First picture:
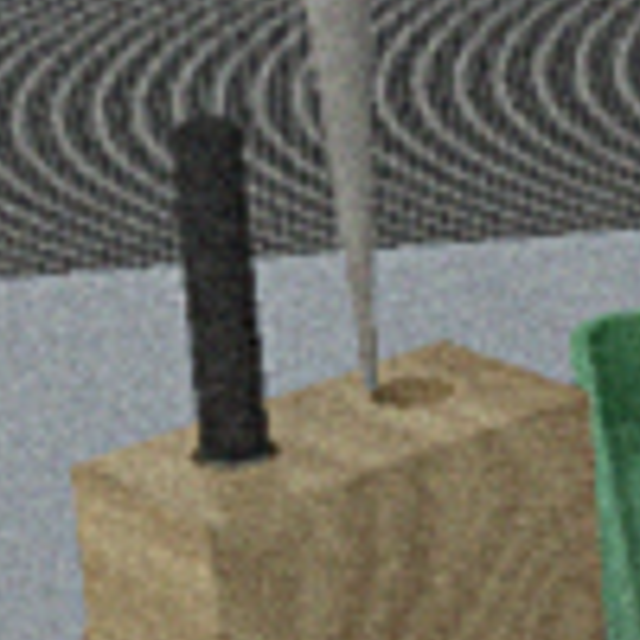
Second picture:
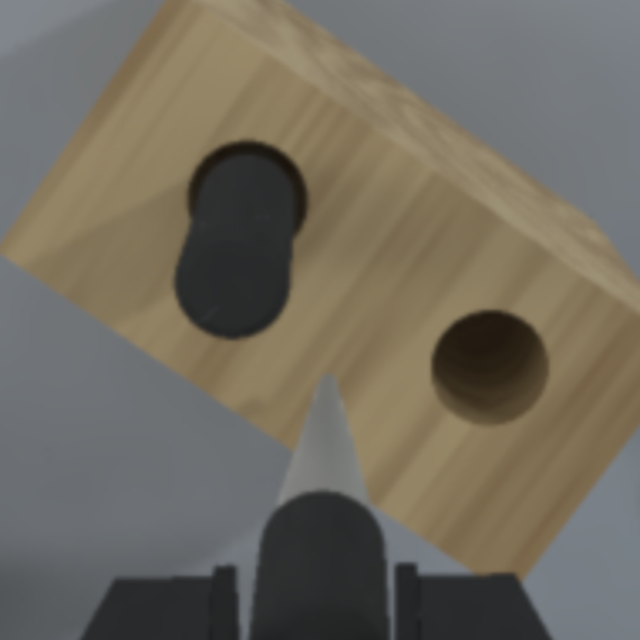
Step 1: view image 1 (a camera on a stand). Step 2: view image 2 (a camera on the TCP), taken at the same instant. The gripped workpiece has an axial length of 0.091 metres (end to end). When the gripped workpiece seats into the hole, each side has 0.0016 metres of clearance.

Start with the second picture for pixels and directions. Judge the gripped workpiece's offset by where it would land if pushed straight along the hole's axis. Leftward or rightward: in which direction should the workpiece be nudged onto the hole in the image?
Rightward
